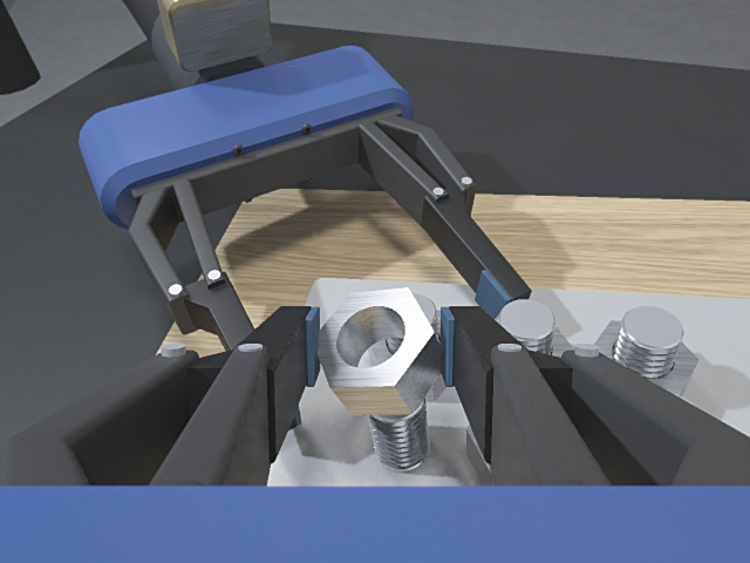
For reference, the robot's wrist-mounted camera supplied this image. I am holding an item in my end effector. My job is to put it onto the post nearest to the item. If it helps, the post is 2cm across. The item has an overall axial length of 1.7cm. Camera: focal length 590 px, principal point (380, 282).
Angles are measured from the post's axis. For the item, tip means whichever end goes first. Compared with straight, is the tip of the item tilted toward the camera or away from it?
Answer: The tip is tilted 4° away from the camera.
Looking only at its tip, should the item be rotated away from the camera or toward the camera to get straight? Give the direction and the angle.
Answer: Toward the camera, 4°
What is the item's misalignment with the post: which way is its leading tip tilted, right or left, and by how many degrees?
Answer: Right, 14 degrees
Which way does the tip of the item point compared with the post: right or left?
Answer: Right
